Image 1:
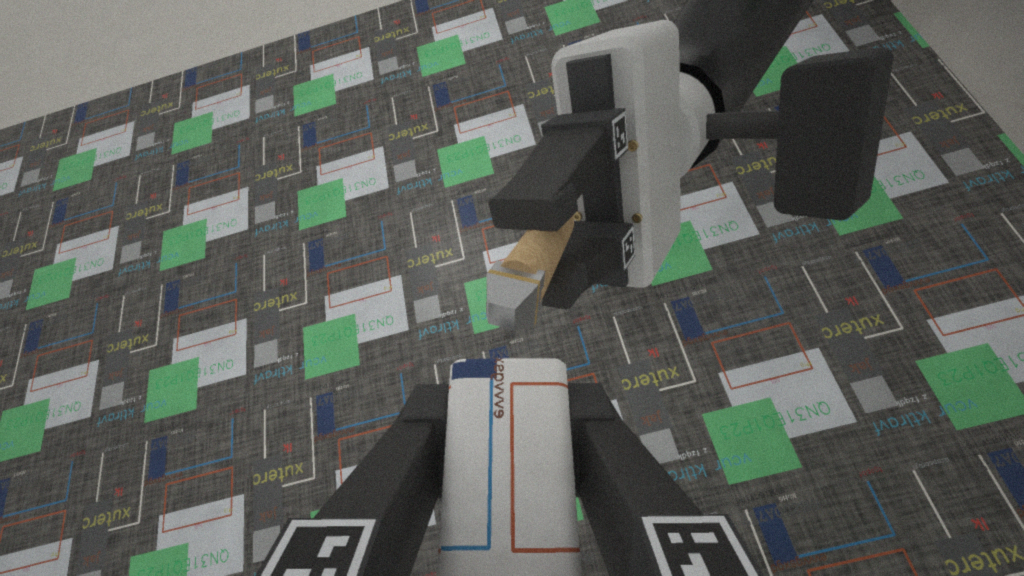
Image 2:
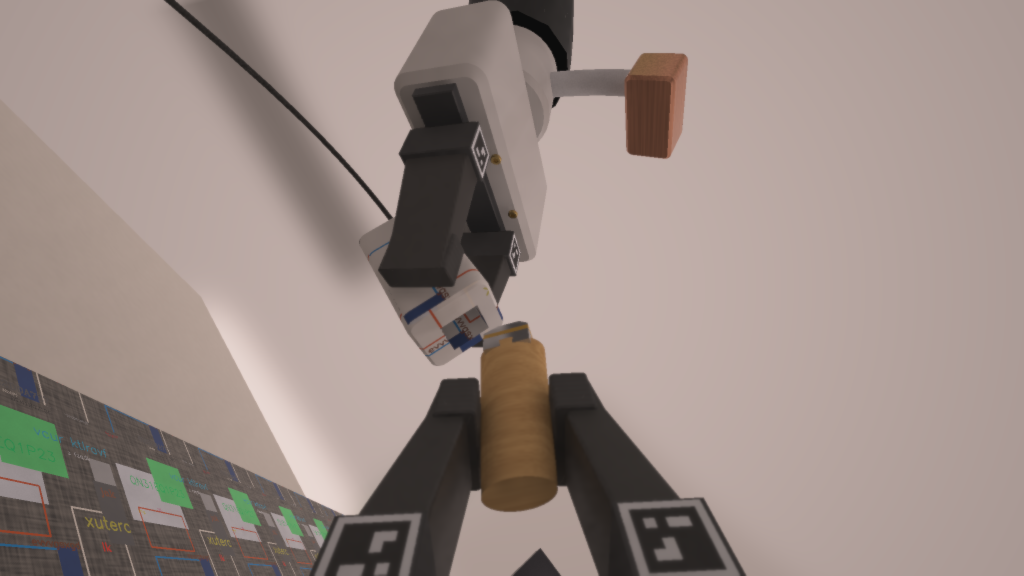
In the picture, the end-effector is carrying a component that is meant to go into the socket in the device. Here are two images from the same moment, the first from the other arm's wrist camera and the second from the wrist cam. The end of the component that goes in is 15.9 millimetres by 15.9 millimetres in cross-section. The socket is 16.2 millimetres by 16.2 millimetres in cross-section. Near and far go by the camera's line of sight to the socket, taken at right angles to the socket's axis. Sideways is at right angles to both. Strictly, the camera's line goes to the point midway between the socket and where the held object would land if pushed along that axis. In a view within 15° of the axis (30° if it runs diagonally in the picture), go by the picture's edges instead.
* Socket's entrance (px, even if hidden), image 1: (500, 375)
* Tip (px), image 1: (501, 316)
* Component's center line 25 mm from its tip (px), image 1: (527, 272)
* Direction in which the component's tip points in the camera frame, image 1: [-0.33, 0.54, -0.77]
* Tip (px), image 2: (511, 332)
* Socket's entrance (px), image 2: (465, 328)
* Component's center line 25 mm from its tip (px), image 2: (513, 379)
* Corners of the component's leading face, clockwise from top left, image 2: (497, 326), (518, 320), (524, 337), (504, 342)
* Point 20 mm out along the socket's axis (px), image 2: (490, 365)
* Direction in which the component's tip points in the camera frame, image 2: [-0.03, -0.52, 0.85]
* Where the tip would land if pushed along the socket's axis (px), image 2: (494, 309)
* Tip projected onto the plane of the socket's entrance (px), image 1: (501, 359)
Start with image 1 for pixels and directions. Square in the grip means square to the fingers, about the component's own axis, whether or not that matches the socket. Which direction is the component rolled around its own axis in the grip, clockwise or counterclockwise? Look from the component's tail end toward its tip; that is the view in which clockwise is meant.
Counterclockwise
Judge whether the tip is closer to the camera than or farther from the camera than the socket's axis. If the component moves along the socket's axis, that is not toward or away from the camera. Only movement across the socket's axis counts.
Closer
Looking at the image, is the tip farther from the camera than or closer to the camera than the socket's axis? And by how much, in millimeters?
13.2 mm closer
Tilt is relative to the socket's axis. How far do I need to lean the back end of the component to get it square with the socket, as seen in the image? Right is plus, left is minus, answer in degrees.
-20°
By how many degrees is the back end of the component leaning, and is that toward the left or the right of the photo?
20°, toward the right.
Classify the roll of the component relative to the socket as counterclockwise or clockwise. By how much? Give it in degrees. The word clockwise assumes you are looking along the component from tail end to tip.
2 deg clockwise
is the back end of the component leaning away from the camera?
yes
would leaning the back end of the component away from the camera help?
no
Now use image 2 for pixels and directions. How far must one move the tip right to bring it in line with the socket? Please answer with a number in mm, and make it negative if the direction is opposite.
-13.2
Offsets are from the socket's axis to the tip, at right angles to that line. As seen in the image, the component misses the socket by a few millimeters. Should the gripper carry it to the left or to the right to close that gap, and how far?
To the left, 13.2 mm
